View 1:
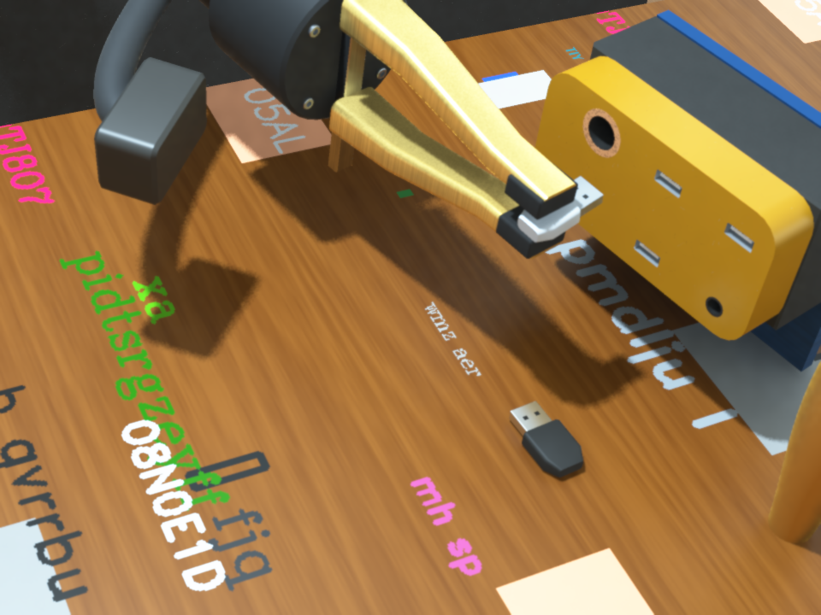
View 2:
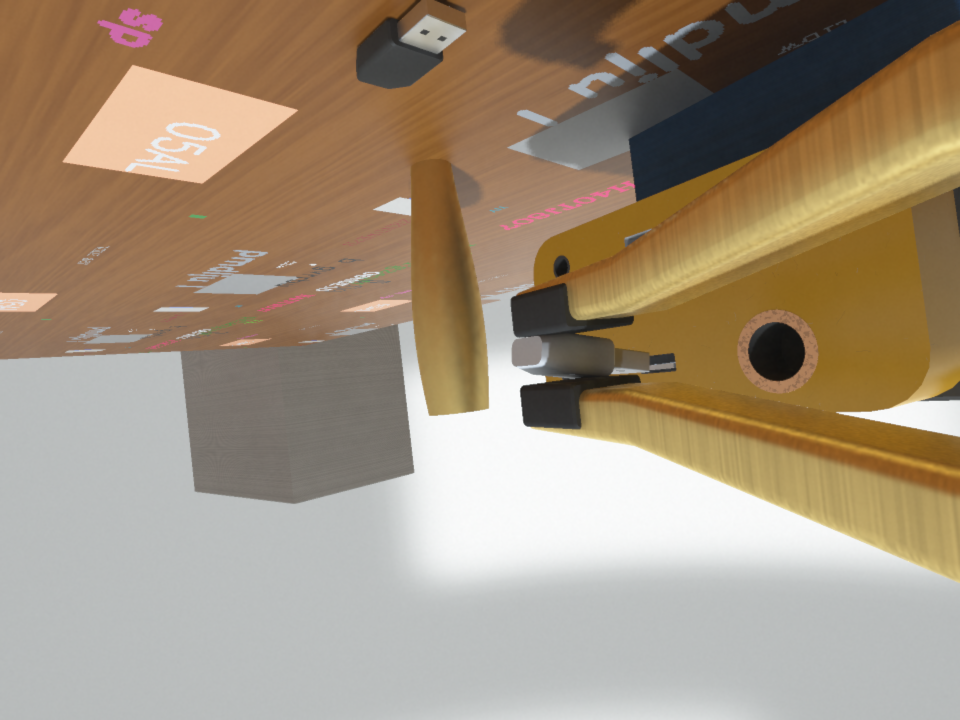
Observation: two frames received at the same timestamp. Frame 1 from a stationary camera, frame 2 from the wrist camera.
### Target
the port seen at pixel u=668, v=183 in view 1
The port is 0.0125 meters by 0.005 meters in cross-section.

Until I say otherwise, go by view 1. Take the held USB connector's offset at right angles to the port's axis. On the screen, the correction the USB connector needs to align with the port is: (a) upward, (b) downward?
(b) downward
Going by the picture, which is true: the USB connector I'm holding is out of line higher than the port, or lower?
higher
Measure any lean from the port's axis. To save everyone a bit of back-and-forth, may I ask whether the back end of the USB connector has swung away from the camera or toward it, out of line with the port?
Away
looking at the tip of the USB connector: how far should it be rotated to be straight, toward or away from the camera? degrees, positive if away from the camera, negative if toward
+8°
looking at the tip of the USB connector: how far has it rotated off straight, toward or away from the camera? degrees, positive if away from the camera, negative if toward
-8°
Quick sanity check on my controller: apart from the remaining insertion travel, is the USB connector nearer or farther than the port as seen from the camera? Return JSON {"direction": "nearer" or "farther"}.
{"direction": "farther"}
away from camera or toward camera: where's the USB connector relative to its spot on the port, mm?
away from camera, 9 mm
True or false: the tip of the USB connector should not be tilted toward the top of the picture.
True
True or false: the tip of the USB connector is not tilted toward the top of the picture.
False
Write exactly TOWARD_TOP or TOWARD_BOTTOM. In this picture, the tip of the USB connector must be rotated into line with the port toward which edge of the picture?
TOWARD_BOTTOM
